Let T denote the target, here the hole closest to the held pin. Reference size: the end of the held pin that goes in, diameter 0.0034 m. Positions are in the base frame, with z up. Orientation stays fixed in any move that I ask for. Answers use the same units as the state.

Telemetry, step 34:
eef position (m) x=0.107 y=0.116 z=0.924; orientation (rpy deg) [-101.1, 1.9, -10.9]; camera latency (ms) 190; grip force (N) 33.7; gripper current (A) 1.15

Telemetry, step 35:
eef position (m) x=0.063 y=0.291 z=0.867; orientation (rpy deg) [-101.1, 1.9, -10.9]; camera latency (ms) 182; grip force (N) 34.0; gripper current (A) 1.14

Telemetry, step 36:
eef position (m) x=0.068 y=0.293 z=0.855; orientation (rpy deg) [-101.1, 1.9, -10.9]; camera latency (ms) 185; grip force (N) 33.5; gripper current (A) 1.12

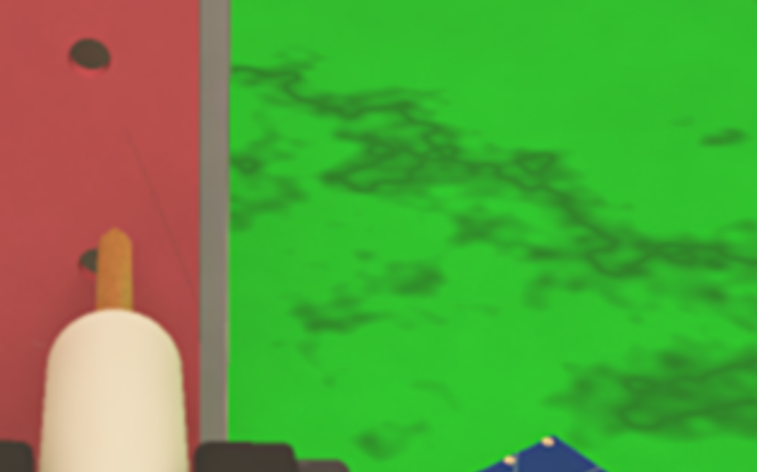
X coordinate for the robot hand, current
0.068
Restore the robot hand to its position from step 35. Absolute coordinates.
x=0.063 y=0.291 z=0.867
